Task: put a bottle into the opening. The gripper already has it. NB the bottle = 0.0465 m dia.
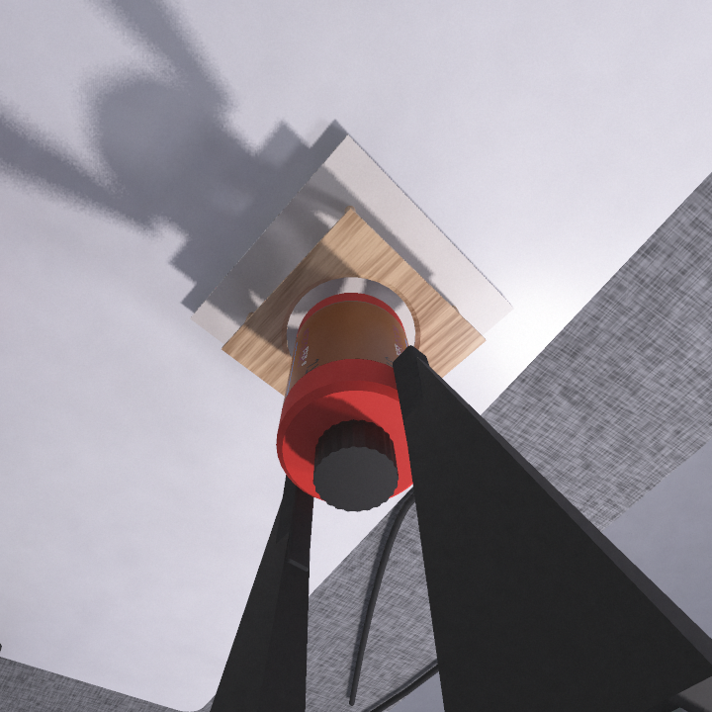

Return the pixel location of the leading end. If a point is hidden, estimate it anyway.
[351, 342]

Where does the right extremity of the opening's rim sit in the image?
[415, 338]

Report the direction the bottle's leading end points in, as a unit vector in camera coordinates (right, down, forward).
[-0.02, -0.47, 0.88]

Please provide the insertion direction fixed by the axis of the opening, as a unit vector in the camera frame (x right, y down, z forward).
[-0.02, -0.47, 0.88]

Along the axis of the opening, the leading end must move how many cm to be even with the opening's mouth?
0.15 cm

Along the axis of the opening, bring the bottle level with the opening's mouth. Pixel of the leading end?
[351, 340]

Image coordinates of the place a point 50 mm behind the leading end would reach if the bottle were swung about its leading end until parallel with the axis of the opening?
[353, 407]

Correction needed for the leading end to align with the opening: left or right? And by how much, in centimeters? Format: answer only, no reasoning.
0.00 cm

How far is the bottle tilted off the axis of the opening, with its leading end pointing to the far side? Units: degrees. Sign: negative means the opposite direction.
0

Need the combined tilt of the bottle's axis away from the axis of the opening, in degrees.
0°
